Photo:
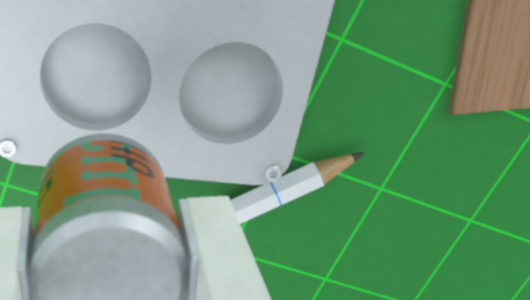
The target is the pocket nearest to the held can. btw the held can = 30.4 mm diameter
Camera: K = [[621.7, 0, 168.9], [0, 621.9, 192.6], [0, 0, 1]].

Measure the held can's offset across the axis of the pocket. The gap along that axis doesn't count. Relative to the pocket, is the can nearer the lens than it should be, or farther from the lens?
Farther
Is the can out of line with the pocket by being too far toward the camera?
No
